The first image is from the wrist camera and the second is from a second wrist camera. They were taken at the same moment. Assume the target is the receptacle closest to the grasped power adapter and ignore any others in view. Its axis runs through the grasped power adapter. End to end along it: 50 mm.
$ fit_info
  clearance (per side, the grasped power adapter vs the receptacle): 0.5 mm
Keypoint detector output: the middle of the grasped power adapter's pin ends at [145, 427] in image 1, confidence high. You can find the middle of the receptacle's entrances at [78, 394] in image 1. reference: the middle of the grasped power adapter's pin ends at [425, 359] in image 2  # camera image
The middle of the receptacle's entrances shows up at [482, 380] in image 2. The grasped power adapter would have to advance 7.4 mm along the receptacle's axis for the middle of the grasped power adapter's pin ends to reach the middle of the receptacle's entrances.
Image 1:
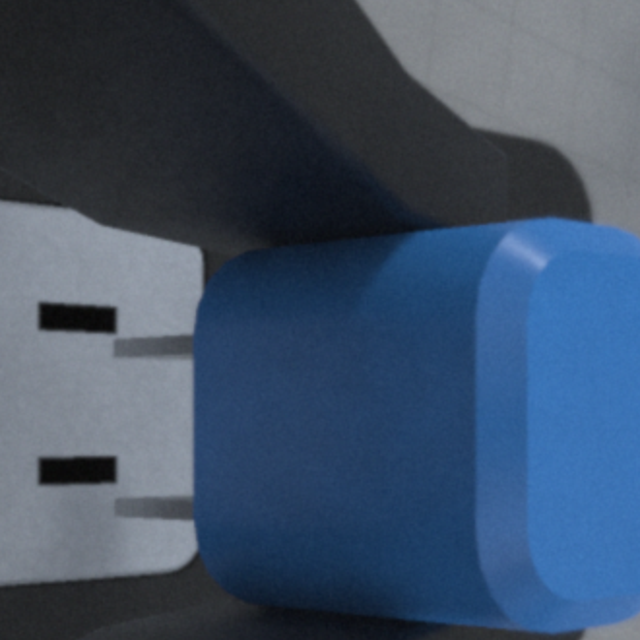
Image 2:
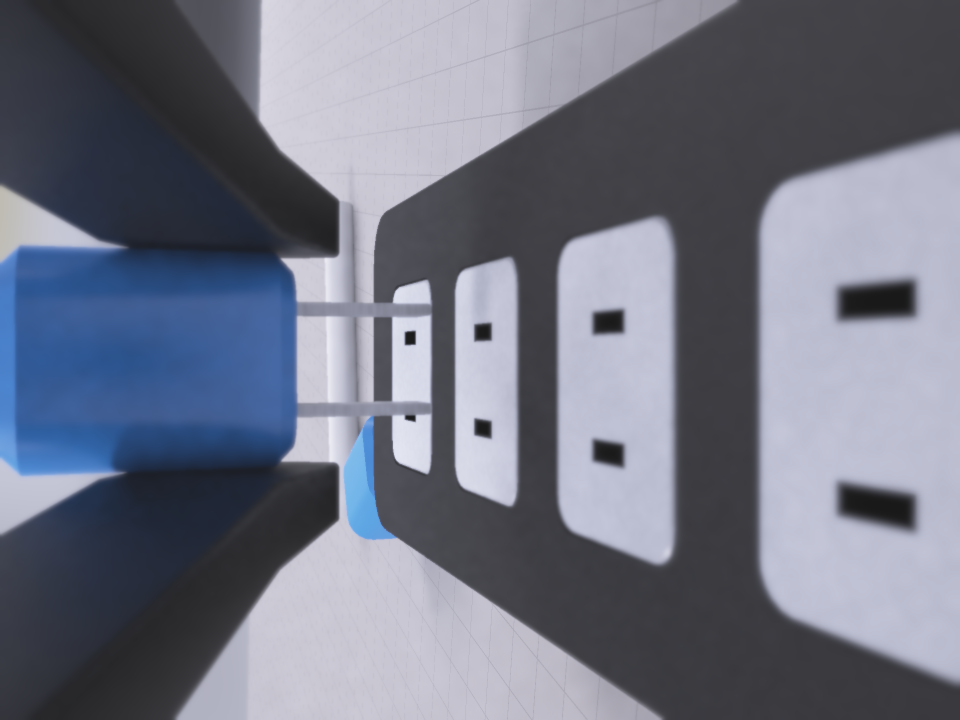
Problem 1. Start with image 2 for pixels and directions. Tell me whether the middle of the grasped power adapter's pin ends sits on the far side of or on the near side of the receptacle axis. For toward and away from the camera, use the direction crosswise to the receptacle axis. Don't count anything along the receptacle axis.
Far side
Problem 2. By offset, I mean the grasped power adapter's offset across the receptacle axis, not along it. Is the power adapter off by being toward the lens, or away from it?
Away from the lens, 1 mm.
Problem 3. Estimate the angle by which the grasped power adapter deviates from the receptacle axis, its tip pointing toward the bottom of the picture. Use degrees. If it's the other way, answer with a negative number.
0
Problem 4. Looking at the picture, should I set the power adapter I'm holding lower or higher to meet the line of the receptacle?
lower
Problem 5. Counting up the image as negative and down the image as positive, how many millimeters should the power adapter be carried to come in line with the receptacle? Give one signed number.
+3 mm
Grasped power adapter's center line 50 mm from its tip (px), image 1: [606, 425]
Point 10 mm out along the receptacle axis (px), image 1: [148, 393]
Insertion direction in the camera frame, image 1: [-0.80, 0.00, 0.60]
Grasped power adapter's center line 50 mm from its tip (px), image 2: [6, 360]
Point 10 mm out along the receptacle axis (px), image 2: [409, 380]
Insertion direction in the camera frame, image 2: [0.95, 0.00, 0.33]
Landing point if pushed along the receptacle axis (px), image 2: [479, 359]
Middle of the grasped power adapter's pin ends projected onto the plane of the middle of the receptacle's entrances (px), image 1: [94, 427]
